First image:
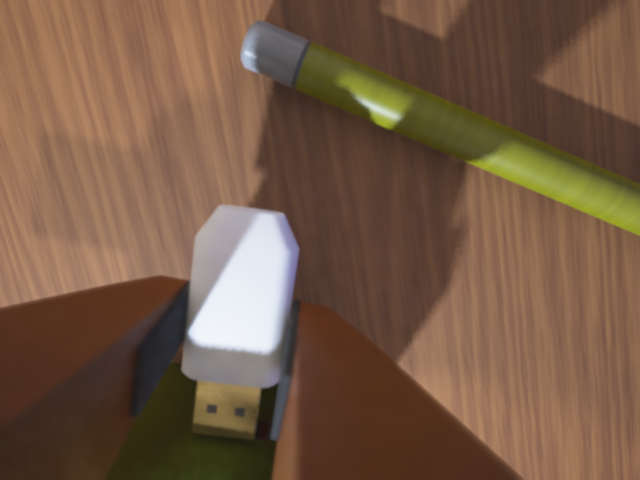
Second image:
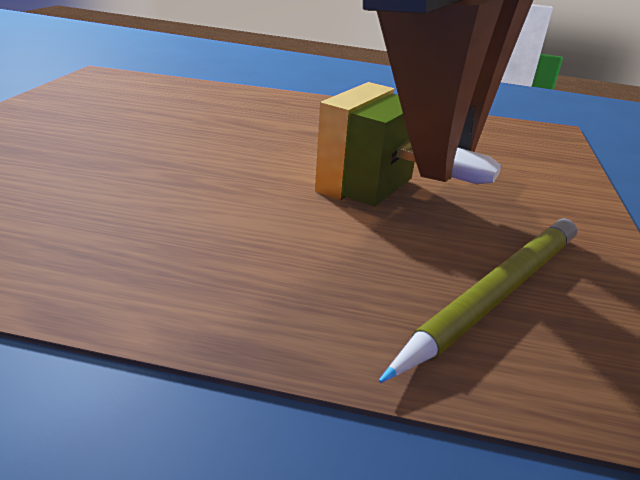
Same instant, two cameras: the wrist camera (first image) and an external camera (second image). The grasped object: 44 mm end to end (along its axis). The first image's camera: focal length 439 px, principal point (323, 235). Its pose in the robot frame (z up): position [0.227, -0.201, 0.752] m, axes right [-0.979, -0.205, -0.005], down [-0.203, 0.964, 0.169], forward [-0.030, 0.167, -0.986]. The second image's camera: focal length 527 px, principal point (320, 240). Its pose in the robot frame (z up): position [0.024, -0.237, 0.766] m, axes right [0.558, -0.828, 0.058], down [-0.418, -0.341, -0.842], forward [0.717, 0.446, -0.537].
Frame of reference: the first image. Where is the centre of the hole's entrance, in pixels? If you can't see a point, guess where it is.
(237, 425)
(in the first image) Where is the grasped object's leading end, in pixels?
(224, 430)
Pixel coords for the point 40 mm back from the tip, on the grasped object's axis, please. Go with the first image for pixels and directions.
(249, 232)
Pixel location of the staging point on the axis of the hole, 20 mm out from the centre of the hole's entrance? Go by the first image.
(254, 334)
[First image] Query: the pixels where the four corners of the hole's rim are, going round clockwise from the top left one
(209, 412), (269, 423), (266, 439), (202, 427)
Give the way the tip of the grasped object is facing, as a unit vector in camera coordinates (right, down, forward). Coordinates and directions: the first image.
[-0.15, 0.97, 0.17]
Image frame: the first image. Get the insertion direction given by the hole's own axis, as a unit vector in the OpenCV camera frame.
[-0.20, 0.96, 0.17]
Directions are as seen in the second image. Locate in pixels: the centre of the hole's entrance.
(397, 155)
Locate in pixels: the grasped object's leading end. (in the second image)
(401, 148)
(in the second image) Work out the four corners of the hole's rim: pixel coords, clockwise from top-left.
(392, 153), (404, 145), (403, 156), (390, 164)
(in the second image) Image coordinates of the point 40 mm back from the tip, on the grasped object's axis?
(487, 171)
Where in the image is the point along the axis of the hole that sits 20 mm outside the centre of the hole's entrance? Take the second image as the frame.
(438, 167)
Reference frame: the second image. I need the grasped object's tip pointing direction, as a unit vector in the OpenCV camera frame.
[-0.86, -0.32, 0.40]
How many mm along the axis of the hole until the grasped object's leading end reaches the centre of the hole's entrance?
0.5 mm
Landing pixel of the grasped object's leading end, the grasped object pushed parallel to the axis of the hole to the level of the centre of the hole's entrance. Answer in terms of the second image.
(400, 147)
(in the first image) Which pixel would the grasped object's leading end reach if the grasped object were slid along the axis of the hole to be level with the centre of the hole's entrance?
(224, 432)
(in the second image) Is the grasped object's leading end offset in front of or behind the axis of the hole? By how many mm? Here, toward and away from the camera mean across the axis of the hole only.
behind, 0.7 mm
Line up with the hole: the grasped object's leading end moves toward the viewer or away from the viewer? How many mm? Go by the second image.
toward, 0.7 mm
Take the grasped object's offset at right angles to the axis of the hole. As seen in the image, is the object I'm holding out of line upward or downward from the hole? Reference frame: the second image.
upward
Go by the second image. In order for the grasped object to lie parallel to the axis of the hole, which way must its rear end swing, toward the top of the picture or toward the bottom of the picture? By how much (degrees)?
down, 1°
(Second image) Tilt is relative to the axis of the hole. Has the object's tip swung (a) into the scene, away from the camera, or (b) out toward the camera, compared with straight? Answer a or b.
b
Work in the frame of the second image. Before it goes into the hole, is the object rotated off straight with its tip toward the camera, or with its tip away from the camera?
It's rotated with its tip toward the camera.
